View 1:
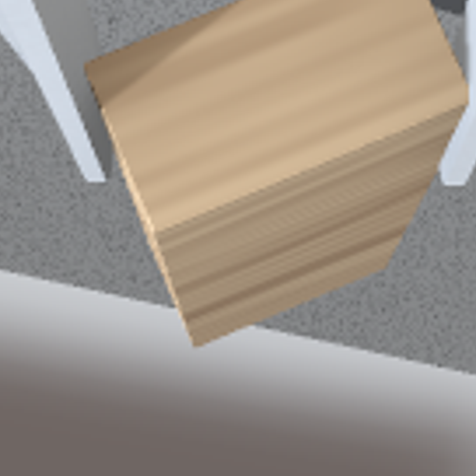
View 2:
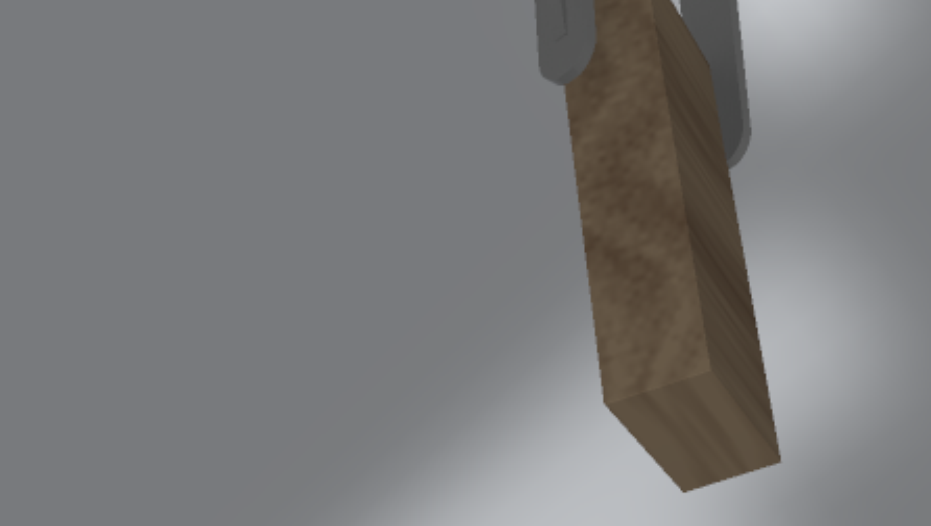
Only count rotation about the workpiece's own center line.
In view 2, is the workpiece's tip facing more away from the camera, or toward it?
Toward
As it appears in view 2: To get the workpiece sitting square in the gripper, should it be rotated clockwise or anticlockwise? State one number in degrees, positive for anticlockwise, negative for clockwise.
+24
